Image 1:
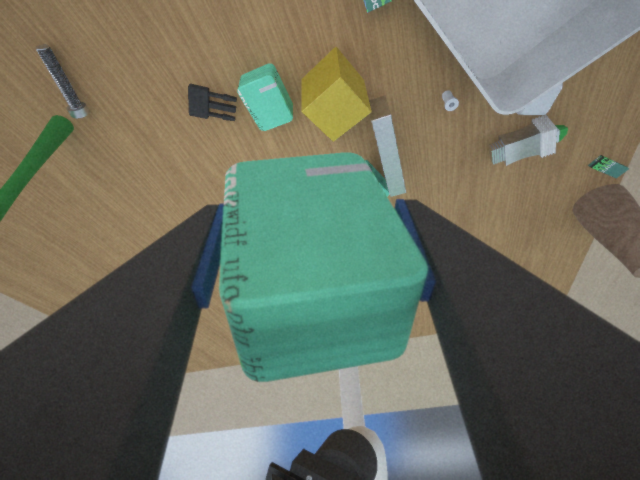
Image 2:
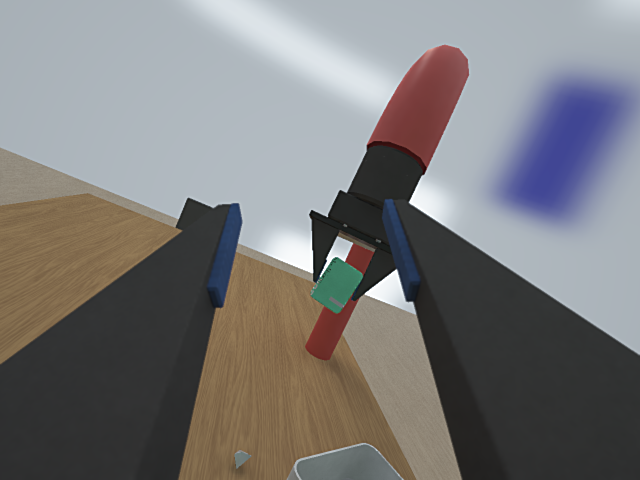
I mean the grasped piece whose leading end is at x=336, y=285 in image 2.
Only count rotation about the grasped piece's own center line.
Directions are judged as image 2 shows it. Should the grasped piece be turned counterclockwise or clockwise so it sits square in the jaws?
counterclockwise
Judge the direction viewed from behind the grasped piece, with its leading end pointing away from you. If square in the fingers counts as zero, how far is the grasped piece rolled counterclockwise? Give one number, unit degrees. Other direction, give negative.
8
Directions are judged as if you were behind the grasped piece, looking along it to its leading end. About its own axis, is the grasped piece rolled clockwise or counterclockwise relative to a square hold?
counterclockwise
